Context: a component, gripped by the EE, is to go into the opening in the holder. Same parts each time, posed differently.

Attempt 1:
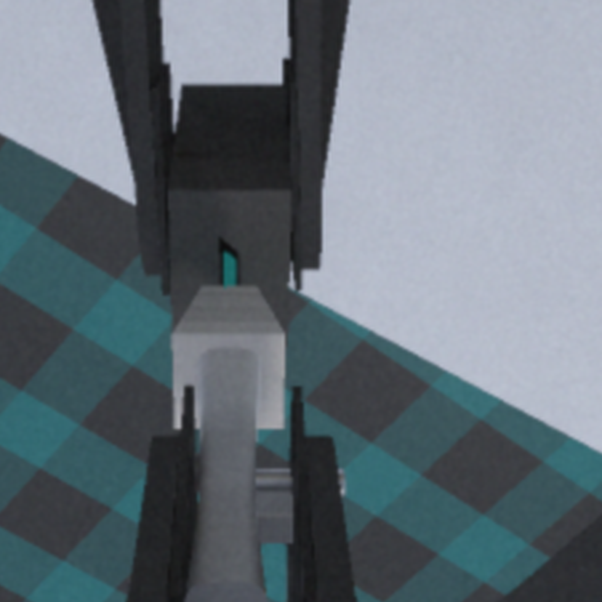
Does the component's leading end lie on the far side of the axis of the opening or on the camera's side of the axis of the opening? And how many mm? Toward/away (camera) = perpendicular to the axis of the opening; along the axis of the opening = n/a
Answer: 0 mm
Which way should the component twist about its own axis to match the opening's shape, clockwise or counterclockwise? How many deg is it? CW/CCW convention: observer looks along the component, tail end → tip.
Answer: 0°
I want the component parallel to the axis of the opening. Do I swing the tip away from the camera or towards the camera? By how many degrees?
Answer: 0°
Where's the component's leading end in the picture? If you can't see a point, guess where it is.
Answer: (229, 274)
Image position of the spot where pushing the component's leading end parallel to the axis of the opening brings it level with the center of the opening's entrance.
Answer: (230, 271)
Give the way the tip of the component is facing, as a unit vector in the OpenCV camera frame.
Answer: [-0.01, -0.46, 0.89]

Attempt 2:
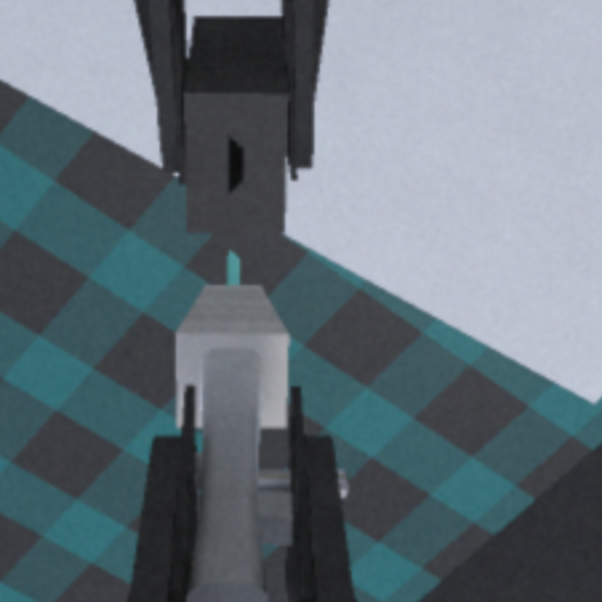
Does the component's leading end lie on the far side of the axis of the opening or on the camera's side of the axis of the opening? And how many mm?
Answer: 0 mm
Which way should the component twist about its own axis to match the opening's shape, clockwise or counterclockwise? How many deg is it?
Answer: 0°
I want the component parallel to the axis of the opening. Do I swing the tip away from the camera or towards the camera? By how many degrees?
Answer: 0°
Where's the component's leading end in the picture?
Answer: (234, 273)
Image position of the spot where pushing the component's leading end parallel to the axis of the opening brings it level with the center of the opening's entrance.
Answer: (236, 165)
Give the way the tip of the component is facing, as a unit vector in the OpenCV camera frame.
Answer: [0.00, -0.46, 0.89]

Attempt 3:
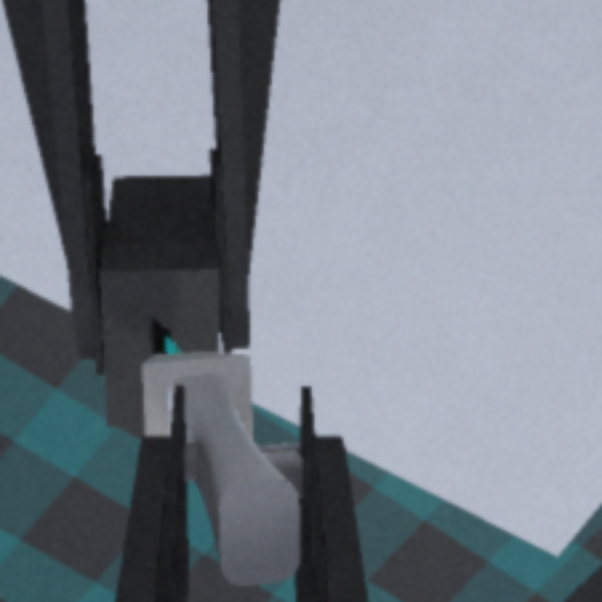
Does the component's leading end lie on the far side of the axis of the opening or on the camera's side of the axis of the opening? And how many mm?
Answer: 1 mm to the far side
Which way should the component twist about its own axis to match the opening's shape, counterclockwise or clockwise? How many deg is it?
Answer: 0°
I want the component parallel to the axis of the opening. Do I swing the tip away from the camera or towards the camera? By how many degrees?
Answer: 15° towards
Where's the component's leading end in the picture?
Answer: (172, 363)
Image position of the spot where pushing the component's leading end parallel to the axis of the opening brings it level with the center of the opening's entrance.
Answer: (172, 355)
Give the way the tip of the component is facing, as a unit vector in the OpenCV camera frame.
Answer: [-0.19, -0.12, 0.98]

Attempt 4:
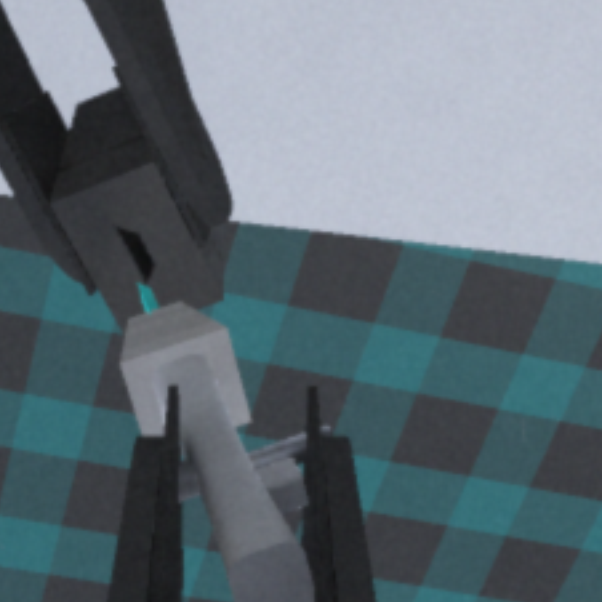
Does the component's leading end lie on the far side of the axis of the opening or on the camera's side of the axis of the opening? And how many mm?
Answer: 0 mm
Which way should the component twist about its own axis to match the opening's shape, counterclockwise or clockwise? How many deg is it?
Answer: 11° counterclockwise
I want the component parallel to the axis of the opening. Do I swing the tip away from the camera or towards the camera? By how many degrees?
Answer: 8° towards
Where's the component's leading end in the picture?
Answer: (149, 304)
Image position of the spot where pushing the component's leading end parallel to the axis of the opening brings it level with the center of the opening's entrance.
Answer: (153, 257)
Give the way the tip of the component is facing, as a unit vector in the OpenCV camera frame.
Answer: [-0.26, -0.35, 0.90]

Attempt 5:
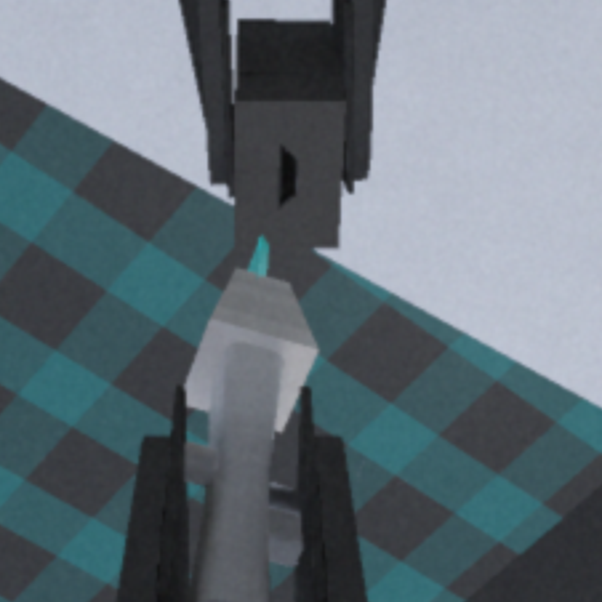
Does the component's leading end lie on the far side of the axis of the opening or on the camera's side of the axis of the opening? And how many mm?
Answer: 0 mm
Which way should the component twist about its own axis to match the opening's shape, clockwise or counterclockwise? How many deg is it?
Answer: 17° counterclockwise
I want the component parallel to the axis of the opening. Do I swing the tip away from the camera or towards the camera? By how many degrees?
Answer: 4° away
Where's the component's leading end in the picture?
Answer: (257, 257)
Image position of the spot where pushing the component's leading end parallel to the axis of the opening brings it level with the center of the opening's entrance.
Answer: (256, 181)
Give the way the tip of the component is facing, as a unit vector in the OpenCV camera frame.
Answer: [0.06, -0.53, 0.85]

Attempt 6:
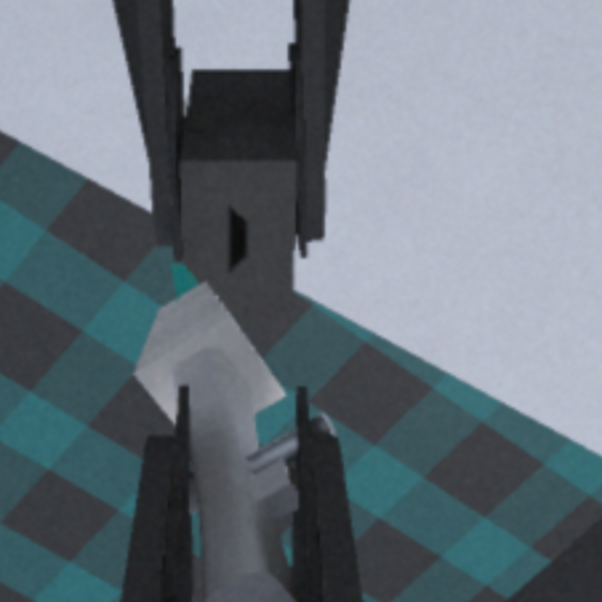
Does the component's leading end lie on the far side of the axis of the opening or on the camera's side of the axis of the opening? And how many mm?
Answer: 1 mm to the far side
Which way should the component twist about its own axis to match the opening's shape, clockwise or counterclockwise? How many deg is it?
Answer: 31° clockwise
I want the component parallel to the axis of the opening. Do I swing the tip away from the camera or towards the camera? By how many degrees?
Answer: 1° towards
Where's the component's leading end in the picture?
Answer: (190, 280)
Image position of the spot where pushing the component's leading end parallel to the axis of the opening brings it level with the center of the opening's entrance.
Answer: (194, 242)
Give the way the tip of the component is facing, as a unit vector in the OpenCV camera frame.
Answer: [-0.14, -0.44, 0.89]

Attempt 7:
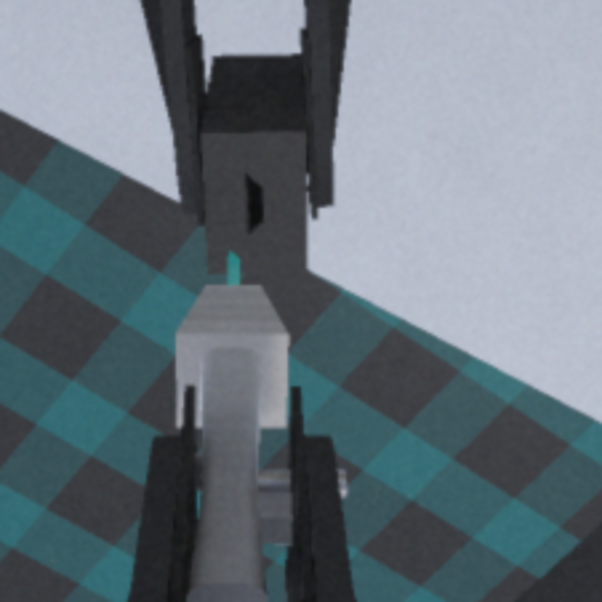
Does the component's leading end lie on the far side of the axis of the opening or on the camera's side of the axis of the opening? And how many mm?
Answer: 3 mm to the camera's side
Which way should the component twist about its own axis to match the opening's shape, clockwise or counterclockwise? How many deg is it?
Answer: 2° counterclockwise
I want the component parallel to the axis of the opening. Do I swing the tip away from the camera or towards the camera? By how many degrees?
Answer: 2° away
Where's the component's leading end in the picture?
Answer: (234, 273)
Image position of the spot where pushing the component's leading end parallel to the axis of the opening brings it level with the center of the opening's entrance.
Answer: (239, 185)
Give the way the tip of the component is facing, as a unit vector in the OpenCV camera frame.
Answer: [0.00, -0.46, 0.89]
